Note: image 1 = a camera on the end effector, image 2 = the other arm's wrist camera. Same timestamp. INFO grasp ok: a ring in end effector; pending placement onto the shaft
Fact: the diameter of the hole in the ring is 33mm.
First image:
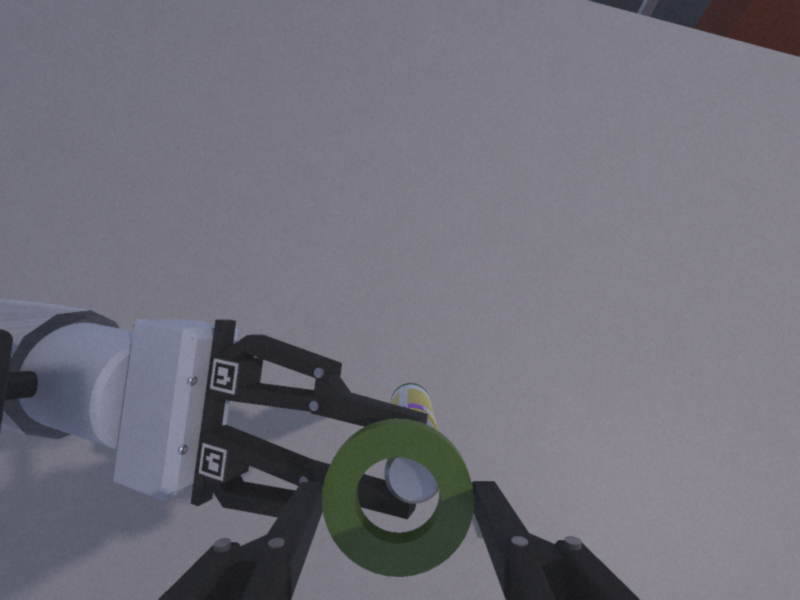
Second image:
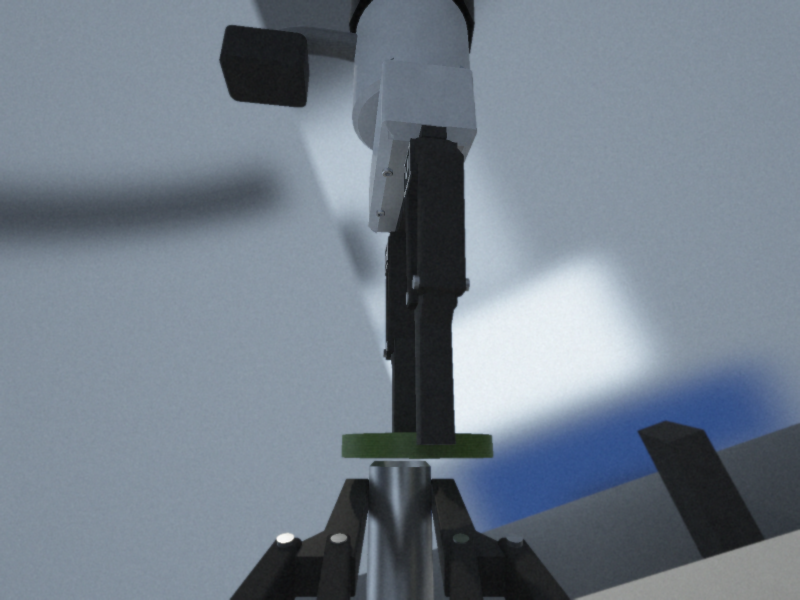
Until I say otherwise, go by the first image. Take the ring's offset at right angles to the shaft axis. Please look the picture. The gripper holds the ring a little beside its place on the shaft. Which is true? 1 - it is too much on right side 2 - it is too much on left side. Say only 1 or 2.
2
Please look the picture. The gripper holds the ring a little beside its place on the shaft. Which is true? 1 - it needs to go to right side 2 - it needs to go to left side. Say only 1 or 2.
1
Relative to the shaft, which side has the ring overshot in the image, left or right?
Left
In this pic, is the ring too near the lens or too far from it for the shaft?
Too far
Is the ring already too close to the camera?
No
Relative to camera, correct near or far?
Near
